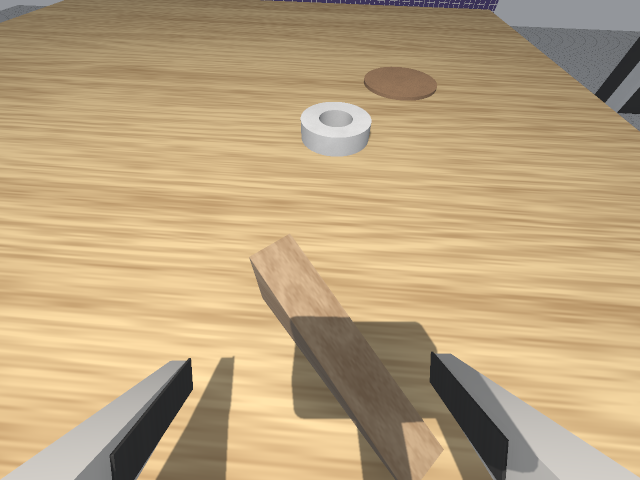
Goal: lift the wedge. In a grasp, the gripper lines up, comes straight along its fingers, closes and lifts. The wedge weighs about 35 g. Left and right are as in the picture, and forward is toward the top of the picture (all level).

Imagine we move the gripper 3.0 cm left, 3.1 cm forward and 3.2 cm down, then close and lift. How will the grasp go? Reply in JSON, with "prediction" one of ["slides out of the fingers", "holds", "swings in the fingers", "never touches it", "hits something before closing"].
{"prediction": "hits something before closing"}

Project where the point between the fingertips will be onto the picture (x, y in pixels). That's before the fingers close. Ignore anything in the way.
(256, 321)
